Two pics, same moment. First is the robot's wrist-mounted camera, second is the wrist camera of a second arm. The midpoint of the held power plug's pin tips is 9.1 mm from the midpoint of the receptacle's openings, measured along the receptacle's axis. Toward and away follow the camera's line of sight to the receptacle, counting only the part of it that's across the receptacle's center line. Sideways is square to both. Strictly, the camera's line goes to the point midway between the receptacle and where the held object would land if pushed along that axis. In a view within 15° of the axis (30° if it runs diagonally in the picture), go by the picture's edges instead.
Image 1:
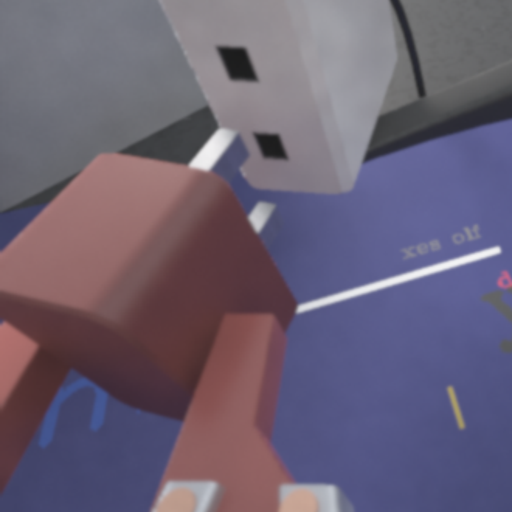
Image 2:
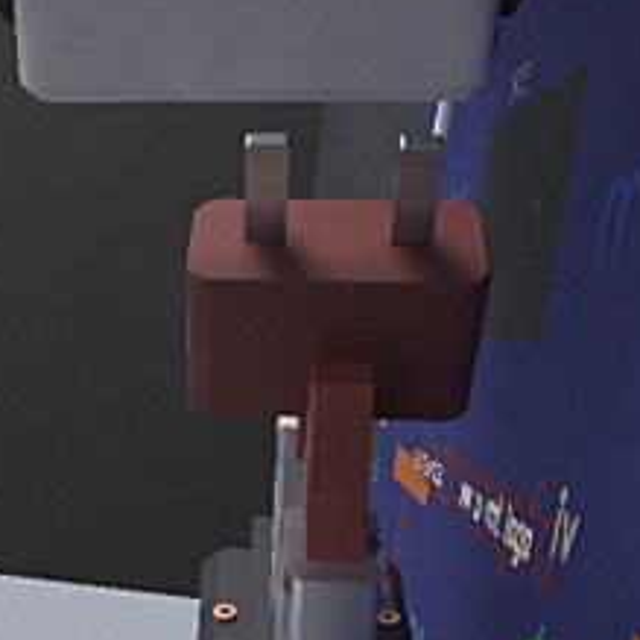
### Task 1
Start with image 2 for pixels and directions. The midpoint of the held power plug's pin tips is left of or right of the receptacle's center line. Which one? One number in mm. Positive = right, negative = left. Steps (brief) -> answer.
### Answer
Leading end at (345, 139), receptacle at (270, 73)
Gap along the axis ≈ 9.1 mm
Pushed straight in, it lands at (350, 73)
Its miss has a component of 79.9 px right
Scale that way ≈ 7.2 px/mm
Offset = 79.9 / 7.2 = 11.1 mm
So: 11.1
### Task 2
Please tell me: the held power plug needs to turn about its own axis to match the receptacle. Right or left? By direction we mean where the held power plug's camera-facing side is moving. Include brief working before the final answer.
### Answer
Across its leading end, its midline runs from (246, 138) to (445, 139)
Matched to the receptacle, that would run from (246, 140) to (445, 138)
So it's rolled about 2° left
So: right
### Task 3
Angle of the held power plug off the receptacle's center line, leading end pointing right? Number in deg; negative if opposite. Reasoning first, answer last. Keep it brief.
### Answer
Leading end at (345, 139)
30 mm back along its center line: (331, 316)
If it were straight, that would be at (329, 330)
The difference has a component of 1.1 px right
At about 6.31 px/mm, that's 1.1 / 6.31 = 0.2 mm
Its tail end leans asin(0.2 / 30) = 0° that way
So: 0
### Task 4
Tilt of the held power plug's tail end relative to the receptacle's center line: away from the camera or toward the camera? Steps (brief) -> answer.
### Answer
Leading end at (345, 139)
30 mm back along its center line: (331, 316)
If it were straight, that would be at (329, 330)
The difference has a component of 12.2 px away from the camera
At about 2.78 px/mm, that's 12.2 / 2.78 = 4.4 mm
Its tail end leans asin(4.4 / 30) = 8° that way, so its leading end points toward the camera
So: away
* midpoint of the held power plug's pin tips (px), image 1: (256, 178)
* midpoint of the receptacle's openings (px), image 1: (255, 108)
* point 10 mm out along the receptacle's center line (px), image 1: (235, 143)
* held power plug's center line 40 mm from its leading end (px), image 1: (125, 364)
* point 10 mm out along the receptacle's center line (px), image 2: (267, 145)
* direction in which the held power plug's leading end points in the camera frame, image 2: [-0.05, -0.69, -0.72]
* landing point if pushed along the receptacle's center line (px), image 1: (272, 147)
